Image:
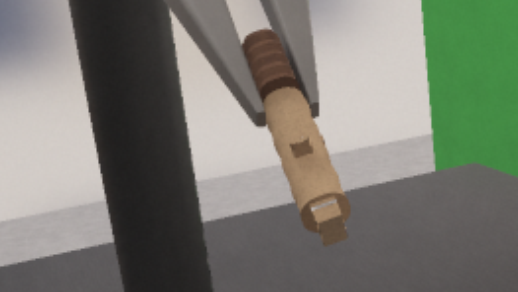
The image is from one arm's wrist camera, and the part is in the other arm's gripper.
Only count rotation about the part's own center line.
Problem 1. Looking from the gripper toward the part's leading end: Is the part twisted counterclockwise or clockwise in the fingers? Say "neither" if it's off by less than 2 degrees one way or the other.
clockwise
